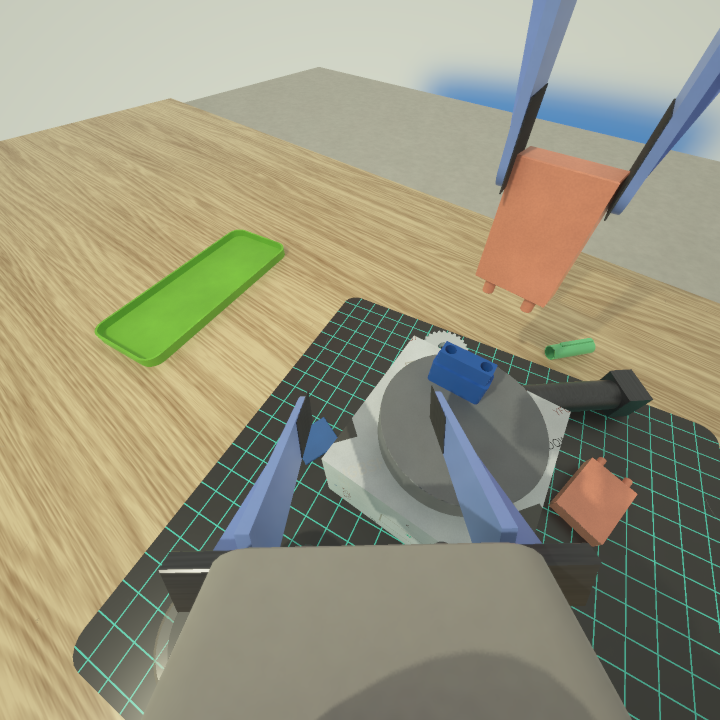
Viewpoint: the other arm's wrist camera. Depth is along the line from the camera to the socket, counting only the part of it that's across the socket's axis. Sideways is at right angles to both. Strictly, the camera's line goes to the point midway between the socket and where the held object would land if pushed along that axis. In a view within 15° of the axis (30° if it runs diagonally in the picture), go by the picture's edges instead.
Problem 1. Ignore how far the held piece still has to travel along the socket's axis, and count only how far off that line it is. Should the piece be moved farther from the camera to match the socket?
No

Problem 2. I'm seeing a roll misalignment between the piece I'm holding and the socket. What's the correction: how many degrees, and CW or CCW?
9.4° CCW

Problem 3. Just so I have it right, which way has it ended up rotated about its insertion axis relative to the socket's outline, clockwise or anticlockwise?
Clockwise

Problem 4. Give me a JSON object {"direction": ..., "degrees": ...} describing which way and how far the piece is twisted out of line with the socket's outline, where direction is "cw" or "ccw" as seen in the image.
{"direction": "cw", "degrees": 9.4}

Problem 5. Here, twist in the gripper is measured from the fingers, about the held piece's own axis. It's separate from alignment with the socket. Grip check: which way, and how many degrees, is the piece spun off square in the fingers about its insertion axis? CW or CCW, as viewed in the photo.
CW 9.4°

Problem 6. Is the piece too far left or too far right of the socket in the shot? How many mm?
Right, 4 mm

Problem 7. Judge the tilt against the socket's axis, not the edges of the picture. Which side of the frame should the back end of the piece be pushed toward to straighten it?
Right

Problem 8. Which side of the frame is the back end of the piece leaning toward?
Left

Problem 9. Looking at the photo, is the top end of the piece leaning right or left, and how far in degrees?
Left, 2.0°
